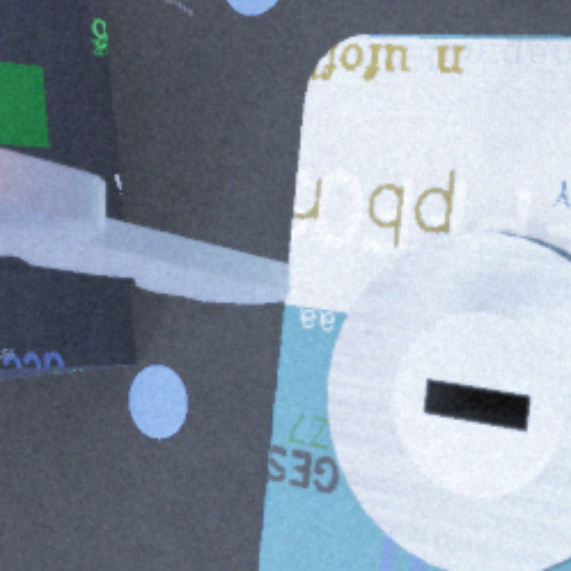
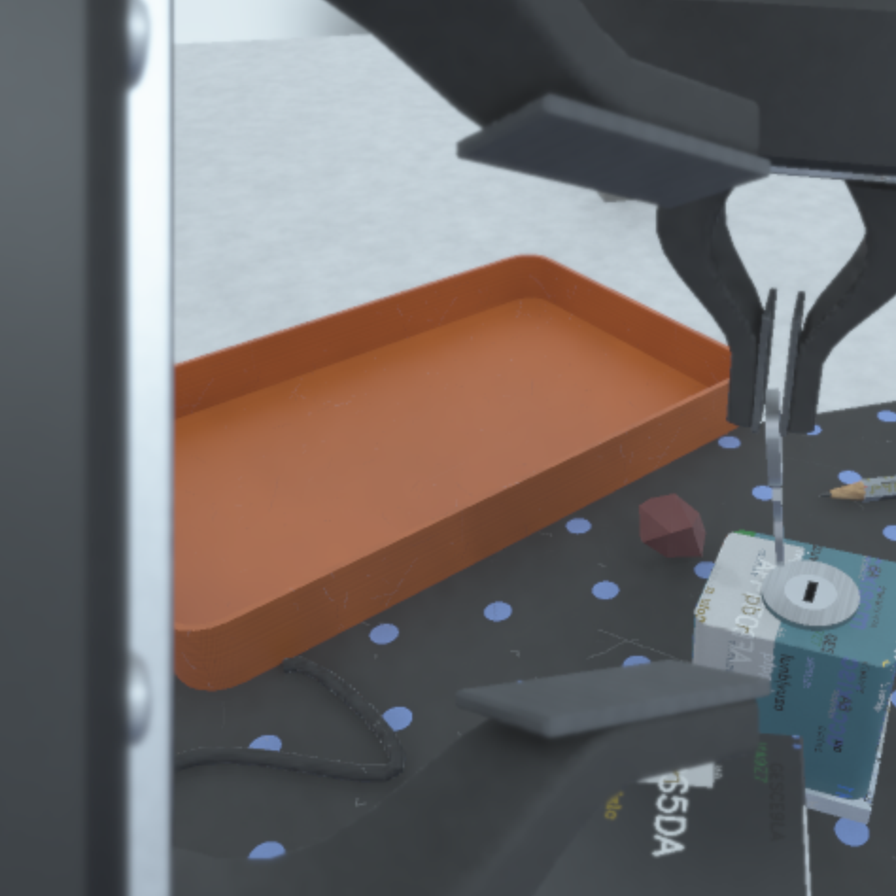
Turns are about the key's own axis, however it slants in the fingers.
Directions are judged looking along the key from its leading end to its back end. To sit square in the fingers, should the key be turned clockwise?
No
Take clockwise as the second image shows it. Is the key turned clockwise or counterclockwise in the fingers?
Counterclockwise
